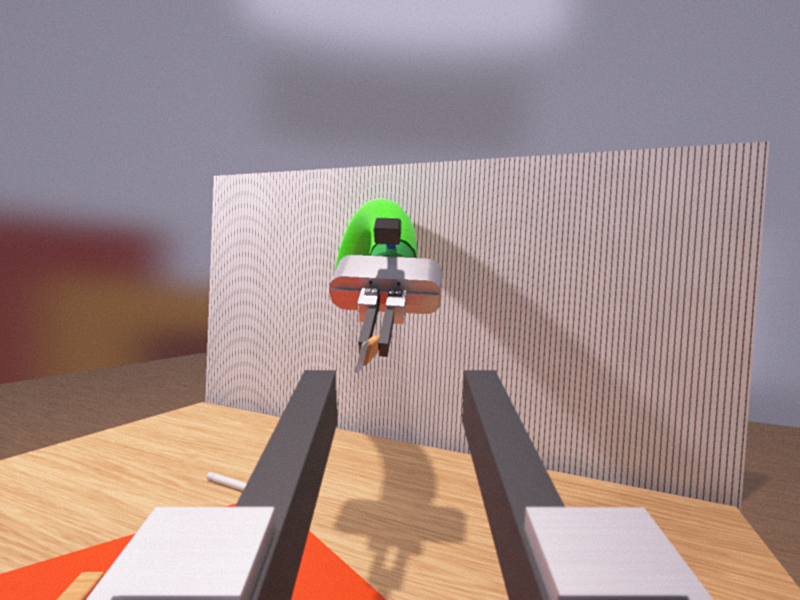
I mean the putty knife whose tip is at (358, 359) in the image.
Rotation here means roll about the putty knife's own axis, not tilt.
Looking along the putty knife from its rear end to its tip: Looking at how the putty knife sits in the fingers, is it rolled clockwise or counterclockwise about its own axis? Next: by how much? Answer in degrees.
counterclockwise, 10.7°

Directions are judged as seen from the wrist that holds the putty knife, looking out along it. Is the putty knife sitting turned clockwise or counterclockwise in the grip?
counterclockwise

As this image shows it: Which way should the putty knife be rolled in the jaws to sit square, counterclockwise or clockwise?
counterclockwise
